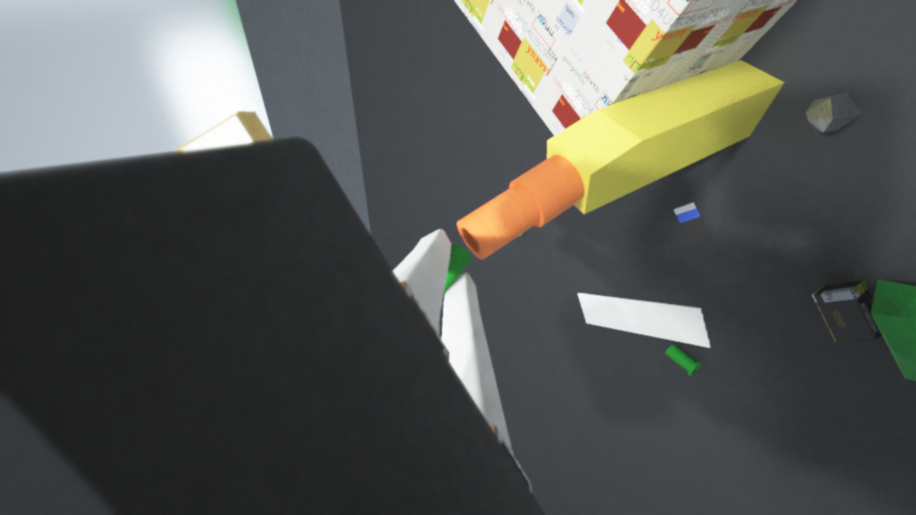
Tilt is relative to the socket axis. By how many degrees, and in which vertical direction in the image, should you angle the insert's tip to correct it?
18° down
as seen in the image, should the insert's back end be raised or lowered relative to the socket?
it should be raised.
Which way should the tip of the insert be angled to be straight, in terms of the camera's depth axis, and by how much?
Toward the camera, 8°
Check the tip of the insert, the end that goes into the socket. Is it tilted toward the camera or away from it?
Away from it
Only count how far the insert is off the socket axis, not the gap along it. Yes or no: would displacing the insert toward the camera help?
No
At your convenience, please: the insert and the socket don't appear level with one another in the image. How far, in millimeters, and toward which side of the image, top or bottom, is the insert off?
Toward the bottom, 2 mm
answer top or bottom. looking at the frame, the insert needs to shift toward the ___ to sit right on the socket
top
